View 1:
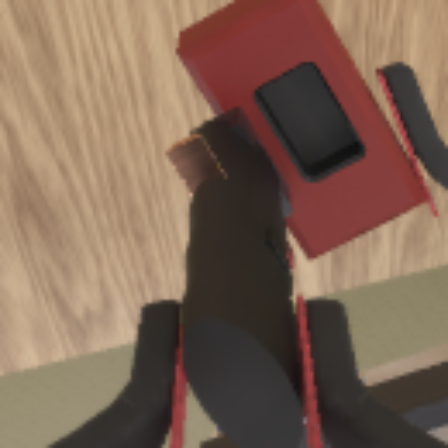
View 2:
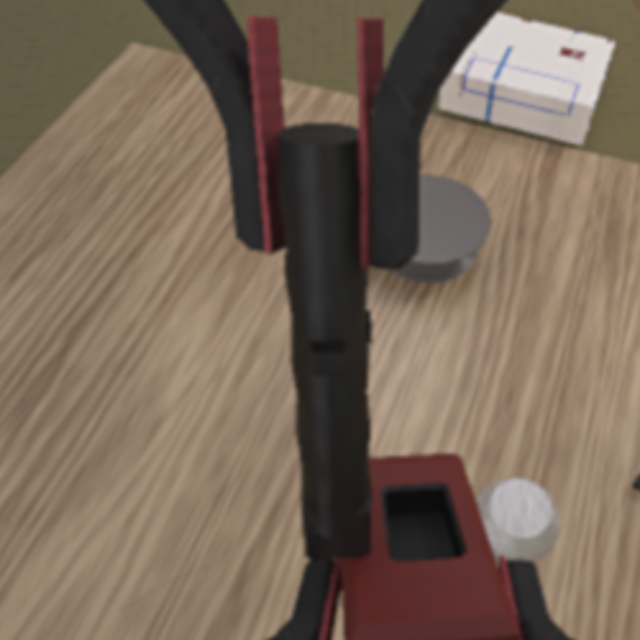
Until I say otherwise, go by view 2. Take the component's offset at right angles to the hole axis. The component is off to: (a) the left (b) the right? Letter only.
a
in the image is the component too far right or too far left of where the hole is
too far left
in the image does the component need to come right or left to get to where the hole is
right
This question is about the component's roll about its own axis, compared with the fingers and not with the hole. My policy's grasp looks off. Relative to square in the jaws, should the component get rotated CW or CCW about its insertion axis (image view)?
CW
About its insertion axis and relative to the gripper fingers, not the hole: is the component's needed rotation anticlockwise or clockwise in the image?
clockwise
